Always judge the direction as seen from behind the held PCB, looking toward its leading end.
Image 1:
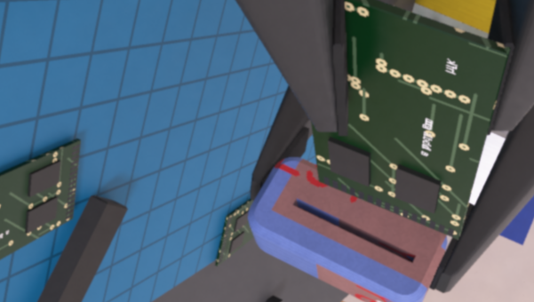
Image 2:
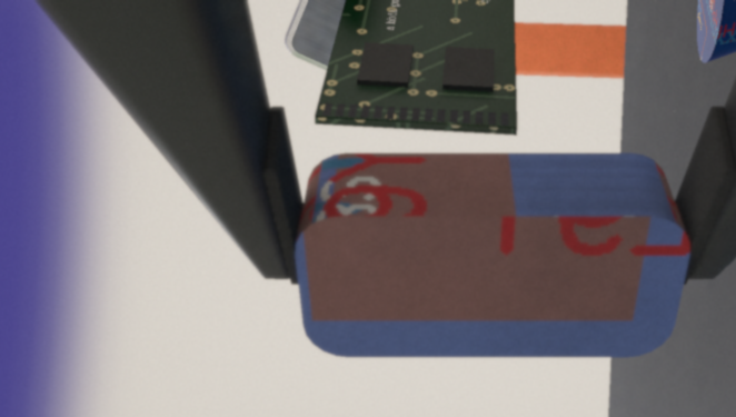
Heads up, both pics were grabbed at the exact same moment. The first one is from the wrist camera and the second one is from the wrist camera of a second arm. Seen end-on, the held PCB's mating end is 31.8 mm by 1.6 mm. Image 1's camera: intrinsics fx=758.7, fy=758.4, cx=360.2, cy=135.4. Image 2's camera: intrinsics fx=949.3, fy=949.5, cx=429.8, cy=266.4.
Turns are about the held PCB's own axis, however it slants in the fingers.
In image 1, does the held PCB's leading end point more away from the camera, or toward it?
away

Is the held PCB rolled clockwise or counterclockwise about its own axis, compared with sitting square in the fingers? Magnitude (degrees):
25° clockwise

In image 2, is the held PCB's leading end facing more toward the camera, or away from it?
toward
